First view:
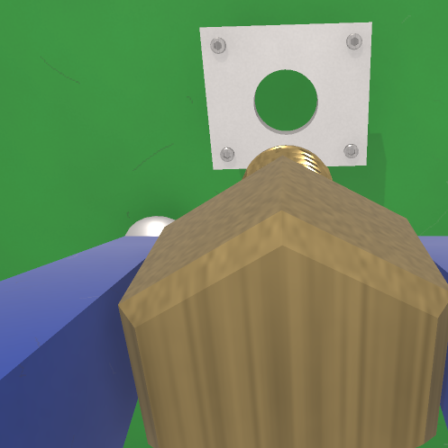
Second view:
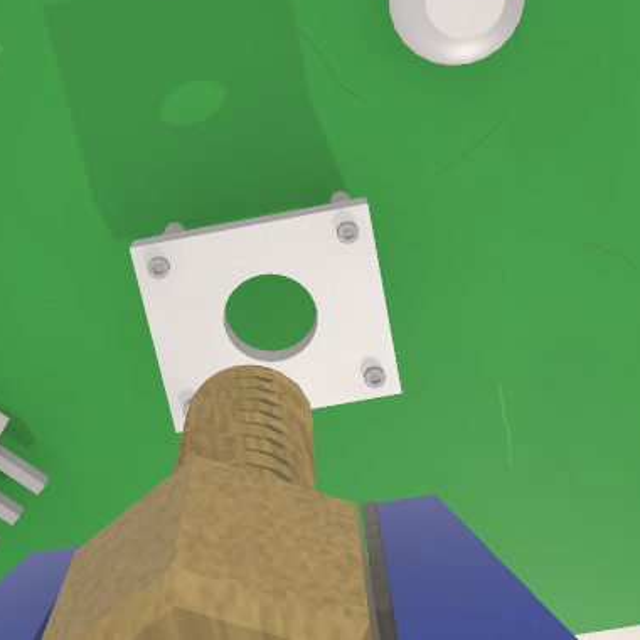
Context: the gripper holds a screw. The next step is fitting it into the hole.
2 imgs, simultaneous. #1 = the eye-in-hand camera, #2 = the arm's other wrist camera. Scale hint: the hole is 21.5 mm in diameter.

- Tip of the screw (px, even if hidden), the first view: [286, 187]
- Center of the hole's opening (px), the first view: [285, 103]
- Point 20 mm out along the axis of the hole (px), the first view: [285, 114]
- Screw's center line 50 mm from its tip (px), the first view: [288, 342]
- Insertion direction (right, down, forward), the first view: [0.00, -0.38, 0.93]
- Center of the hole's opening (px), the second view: [270, 318]
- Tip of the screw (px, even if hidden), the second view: [249, 419]
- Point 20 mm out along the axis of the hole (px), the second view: [268, 357]
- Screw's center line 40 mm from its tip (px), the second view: [230, 611]
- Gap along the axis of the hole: 59 mm
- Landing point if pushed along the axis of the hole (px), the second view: [262, 284]
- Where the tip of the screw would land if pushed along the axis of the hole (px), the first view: [287, 128]
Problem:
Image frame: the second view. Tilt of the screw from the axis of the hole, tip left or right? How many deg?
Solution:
0°
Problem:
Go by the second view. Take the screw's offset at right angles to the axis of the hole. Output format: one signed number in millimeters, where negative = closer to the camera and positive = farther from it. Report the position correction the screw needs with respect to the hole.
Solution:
8
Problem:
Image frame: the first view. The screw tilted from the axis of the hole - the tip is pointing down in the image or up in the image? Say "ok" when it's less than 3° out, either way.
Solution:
ok
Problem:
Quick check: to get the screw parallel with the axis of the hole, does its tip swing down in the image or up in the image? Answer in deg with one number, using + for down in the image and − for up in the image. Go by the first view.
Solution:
0
